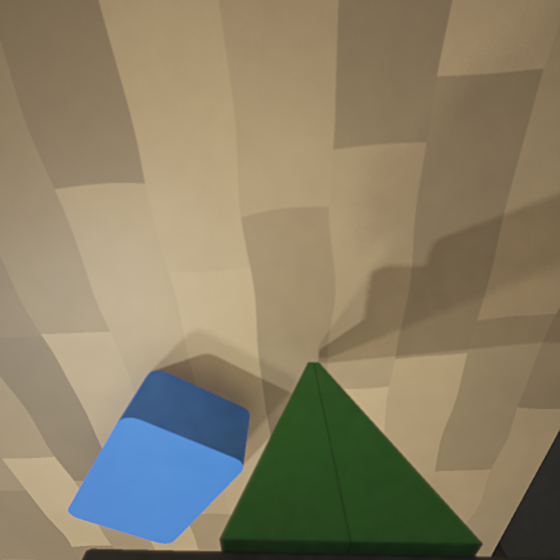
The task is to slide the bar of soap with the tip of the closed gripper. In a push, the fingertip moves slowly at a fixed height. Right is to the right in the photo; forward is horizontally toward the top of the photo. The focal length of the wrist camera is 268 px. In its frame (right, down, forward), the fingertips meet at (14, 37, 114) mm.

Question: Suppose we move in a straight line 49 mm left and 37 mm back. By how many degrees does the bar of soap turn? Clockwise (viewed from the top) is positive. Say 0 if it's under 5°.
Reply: 0

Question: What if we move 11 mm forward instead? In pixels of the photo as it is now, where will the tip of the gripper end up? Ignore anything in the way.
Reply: (314, 345)
